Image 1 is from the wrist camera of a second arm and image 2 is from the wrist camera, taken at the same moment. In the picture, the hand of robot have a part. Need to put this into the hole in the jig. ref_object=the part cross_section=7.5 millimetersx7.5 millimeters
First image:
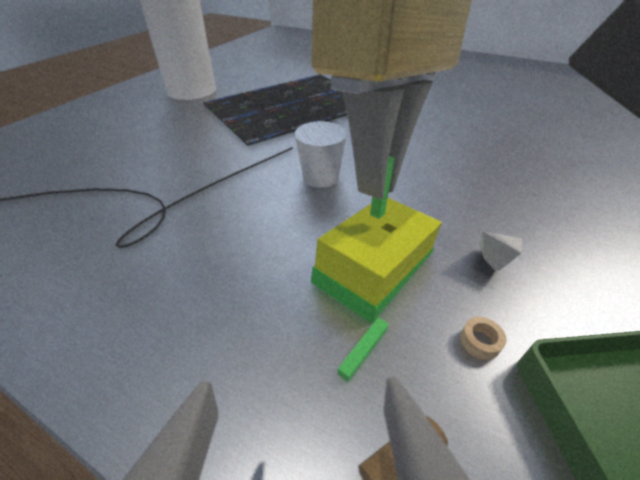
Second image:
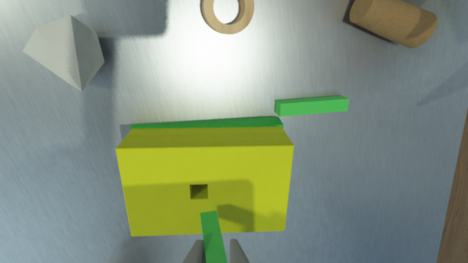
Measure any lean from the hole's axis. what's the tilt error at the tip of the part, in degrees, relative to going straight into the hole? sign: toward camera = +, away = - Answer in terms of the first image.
-7°
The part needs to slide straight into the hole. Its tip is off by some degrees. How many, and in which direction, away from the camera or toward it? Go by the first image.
7 degrees, away from the camera.
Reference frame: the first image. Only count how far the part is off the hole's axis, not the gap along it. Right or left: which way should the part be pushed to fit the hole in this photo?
It should be pushed to the right.
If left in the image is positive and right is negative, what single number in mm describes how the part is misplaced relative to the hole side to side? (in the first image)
+9 mm
